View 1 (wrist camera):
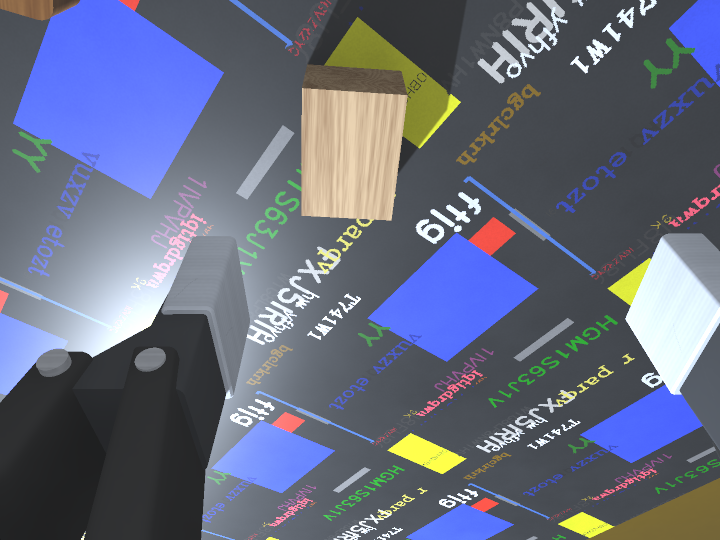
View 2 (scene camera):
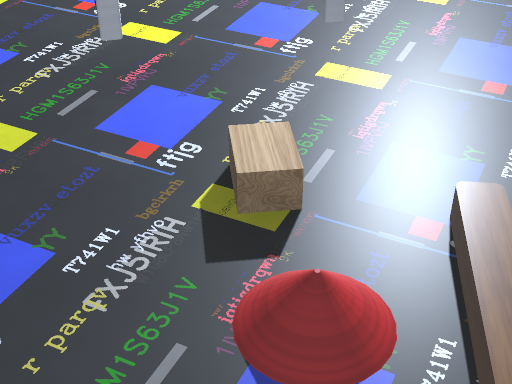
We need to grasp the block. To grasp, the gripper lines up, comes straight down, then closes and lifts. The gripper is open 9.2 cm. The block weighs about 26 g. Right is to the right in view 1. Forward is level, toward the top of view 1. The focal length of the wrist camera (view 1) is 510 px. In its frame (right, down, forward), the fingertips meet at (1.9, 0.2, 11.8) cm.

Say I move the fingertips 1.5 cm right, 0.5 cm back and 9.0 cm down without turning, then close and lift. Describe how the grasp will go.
A finger hits the block on the way in.
